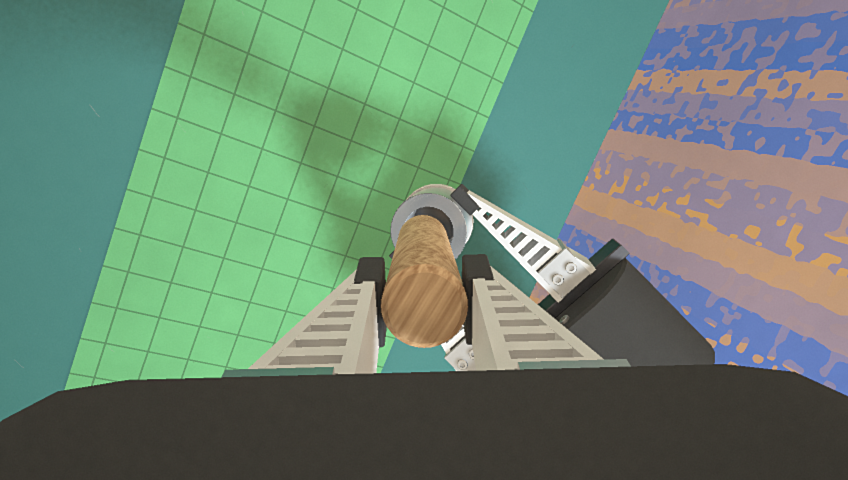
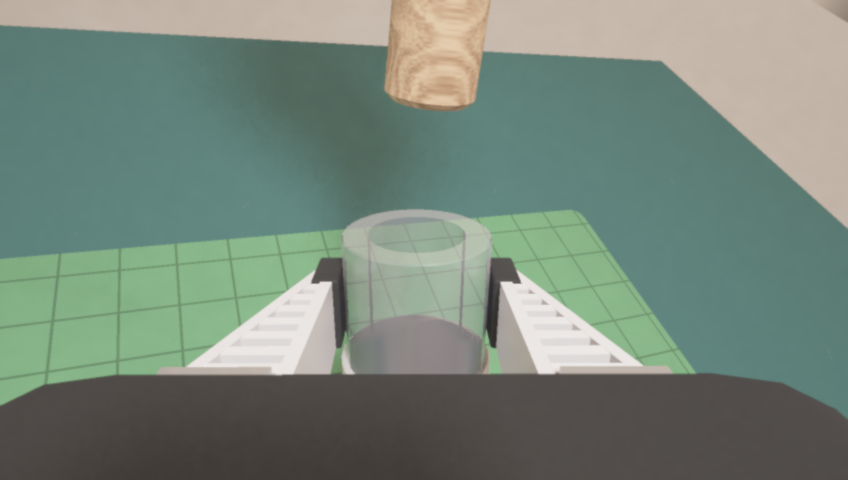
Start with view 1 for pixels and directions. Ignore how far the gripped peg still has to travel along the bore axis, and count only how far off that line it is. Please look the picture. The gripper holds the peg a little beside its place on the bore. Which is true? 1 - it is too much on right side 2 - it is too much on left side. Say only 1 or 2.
1
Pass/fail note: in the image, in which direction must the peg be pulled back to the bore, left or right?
Left
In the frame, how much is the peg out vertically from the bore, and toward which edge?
2.2 mm, toward the top edge
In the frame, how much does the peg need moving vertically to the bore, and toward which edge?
2.2 mm, toward the bottom edge
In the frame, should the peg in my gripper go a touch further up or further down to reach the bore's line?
down
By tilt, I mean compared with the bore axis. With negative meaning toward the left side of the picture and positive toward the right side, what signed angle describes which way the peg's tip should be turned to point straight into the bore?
+8°
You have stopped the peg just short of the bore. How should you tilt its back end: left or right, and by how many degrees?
Left, 8°
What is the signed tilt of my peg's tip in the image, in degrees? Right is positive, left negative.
-8°
